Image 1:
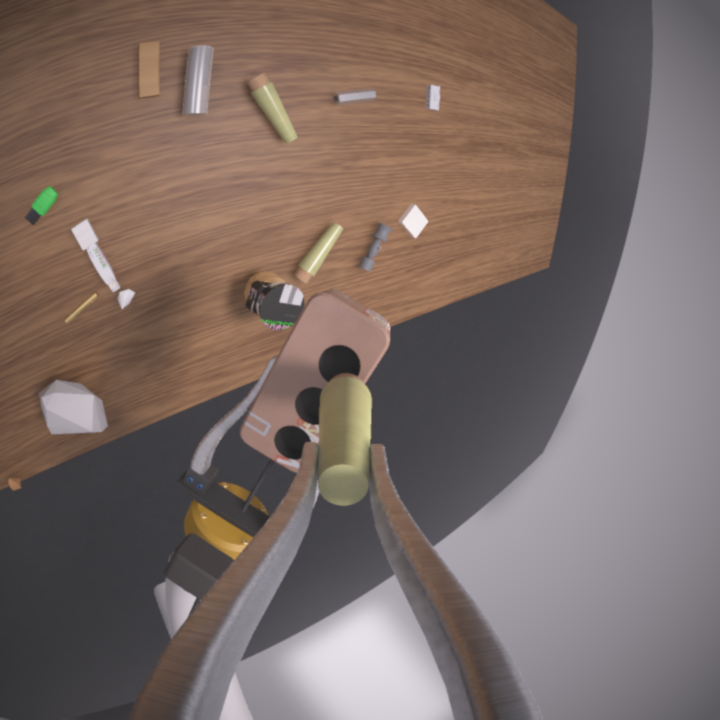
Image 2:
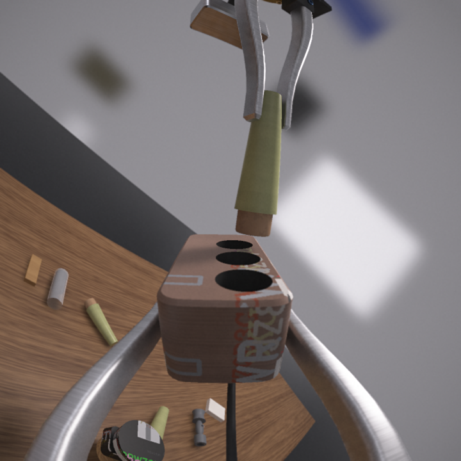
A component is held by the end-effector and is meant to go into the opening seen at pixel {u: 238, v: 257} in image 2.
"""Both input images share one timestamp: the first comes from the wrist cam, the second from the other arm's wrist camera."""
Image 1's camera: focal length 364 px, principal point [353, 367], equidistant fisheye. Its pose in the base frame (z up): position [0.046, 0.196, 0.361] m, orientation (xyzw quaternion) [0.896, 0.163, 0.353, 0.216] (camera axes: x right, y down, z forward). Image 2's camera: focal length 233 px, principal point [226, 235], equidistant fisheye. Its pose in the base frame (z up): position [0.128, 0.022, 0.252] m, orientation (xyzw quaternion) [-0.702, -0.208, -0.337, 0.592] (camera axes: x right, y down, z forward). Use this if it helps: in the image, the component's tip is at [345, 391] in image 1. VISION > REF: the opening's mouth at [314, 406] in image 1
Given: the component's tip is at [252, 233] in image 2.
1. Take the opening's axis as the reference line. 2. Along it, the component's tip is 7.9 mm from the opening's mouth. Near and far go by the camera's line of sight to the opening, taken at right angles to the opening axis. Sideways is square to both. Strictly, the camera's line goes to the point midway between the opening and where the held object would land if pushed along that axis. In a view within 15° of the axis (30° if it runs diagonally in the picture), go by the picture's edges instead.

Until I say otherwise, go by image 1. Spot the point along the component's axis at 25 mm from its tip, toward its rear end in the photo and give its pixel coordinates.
[345, 413]
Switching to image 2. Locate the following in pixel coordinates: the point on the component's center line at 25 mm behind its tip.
[258, 185]
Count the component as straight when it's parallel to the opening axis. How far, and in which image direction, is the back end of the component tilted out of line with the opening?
5° to the right
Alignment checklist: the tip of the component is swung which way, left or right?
left
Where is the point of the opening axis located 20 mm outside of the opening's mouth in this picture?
[239, 214]
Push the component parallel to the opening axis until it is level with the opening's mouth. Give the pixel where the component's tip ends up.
[251, 247]
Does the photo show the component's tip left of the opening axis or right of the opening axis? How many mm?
6.4 mm right
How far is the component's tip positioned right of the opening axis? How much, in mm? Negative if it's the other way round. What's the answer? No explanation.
6.4
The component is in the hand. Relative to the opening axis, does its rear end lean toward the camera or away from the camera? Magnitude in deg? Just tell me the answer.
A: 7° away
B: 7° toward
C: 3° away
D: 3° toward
C
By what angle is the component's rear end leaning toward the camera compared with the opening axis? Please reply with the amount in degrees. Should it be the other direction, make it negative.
-3
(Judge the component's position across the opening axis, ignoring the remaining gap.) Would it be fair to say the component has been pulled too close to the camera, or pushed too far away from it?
pushed
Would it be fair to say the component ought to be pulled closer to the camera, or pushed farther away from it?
pulled
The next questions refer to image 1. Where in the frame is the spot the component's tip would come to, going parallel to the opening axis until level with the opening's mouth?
[347, 386]
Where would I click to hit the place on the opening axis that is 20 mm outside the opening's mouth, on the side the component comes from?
[306, 422]
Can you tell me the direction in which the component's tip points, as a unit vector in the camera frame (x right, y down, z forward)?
[-0.01, -0.28, 0.96]
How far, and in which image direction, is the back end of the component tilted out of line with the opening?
6° to the right
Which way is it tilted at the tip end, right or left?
left
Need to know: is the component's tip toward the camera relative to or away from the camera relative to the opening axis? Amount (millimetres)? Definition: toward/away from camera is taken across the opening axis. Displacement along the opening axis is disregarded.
17.0 mm toward
